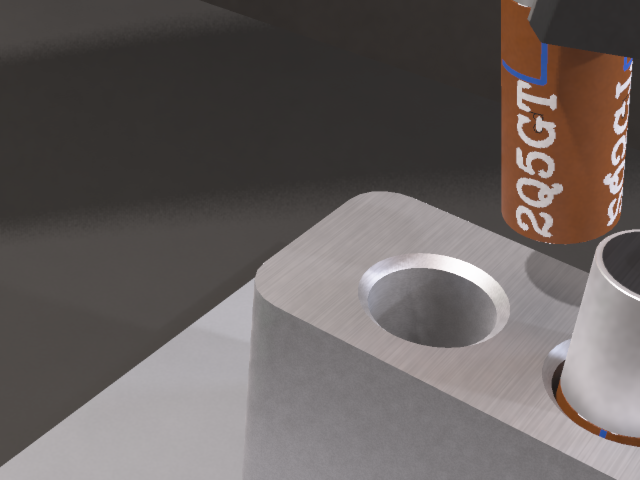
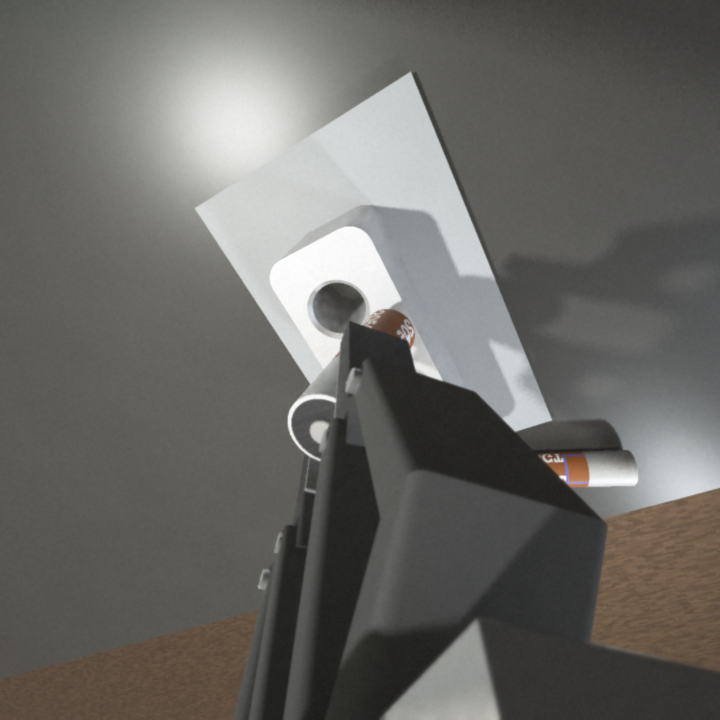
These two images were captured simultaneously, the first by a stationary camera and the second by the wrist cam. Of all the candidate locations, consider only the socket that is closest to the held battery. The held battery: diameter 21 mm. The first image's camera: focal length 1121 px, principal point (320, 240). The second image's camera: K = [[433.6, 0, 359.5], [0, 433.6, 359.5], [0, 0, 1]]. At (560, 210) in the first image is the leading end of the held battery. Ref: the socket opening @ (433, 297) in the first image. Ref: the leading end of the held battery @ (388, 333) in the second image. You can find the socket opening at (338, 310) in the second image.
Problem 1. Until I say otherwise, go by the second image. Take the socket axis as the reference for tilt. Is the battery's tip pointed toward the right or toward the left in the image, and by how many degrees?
Toward the right, 10°
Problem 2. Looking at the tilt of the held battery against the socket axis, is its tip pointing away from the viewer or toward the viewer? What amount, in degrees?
Away, 1 degree
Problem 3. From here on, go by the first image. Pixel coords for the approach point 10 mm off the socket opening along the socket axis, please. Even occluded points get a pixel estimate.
(442, 252)
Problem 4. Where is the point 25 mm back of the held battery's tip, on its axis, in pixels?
(565, 88)
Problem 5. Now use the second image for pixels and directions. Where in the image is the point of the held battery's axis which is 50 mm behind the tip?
(349, 393)
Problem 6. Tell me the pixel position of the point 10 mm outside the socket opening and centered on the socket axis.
(334, 319)
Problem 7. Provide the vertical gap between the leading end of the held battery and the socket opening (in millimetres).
15.3 mm
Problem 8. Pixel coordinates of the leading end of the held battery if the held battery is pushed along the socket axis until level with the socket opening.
(391, 318)
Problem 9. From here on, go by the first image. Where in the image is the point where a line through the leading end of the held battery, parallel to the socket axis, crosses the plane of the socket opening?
(543, 278)
